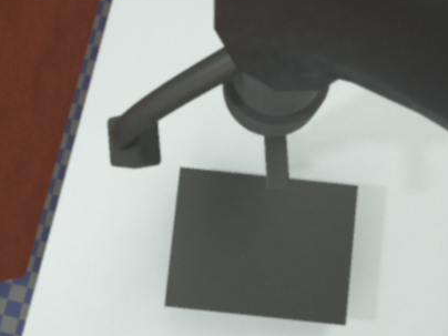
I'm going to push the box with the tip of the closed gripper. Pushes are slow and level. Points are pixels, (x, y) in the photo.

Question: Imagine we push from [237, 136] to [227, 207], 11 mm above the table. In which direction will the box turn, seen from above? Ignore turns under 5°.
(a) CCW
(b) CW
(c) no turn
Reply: a
